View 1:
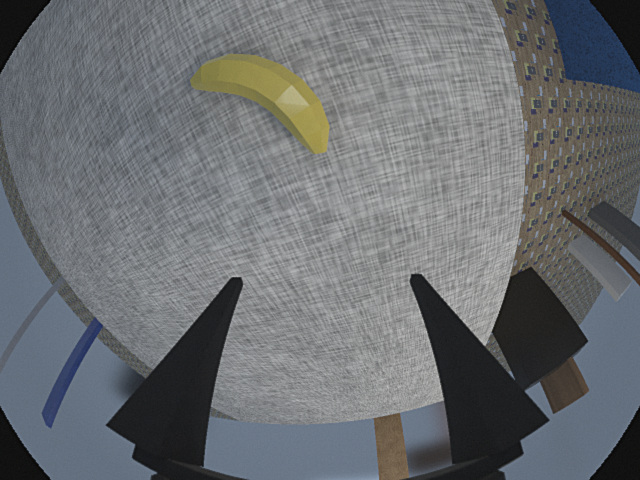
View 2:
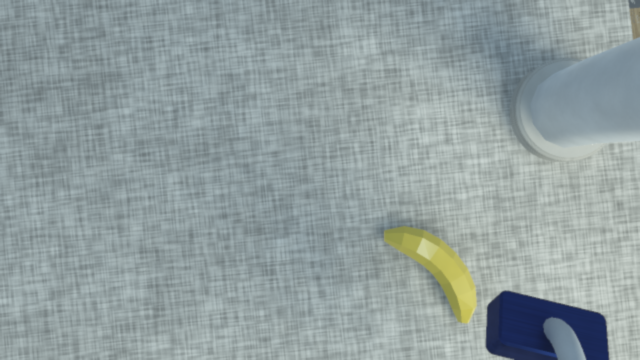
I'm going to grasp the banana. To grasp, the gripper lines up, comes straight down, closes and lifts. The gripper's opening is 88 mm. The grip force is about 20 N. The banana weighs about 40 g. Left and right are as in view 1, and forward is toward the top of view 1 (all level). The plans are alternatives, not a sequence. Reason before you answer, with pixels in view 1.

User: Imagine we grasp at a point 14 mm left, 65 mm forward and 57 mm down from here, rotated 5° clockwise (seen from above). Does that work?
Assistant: Open fingertips: (234, 134) and (373, 139)
Their height above the table: 12 mm
Way in: clear.
The fingers overlap it by 8 mm from their tips.
They meet a corner or a slope.
That's too steep for friction to hold.
Answer: No.

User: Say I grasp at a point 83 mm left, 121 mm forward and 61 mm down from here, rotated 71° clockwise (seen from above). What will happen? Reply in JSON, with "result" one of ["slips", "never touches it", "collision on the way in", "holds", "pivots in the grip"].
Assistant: Open fingertips: (182, 21) and (222, 117)
Their height above the table: 8 mm
Way in: clear.
The fingers overlap it by 11 mm from their tips.
They meet a corner or a slope.
That's too steep for friction to hold.
Answer: {"result": "slips"}
